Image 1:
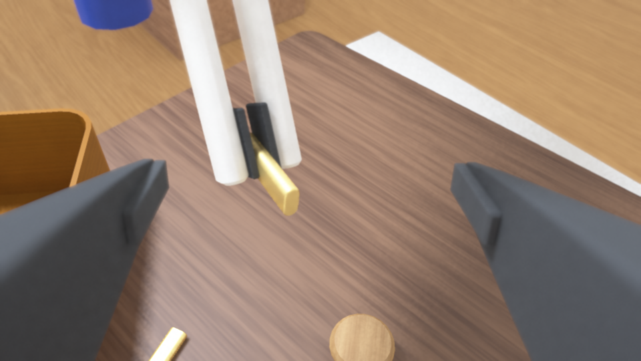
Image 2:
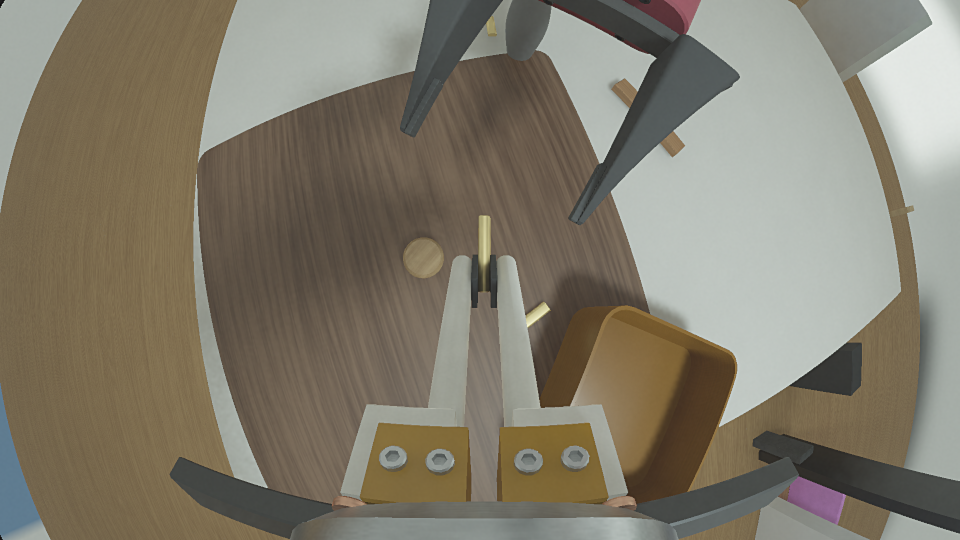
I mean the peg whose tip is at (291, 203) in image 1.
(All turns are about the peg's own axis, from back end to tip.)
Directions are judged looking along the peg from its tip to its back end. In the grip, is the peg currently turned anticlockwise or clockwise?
clockwise

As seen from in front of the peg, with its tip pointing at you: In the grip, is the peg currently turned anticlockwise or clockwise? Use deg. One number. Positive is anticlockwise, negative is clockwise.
-3.8

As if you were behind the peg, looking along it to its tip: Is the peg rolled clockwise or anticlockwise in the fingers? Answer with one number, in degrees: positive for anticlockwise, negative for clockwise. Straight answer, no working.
3.8

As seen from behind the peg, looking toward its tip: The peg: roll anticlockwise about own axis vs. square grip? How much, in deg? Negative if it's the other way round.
3.8
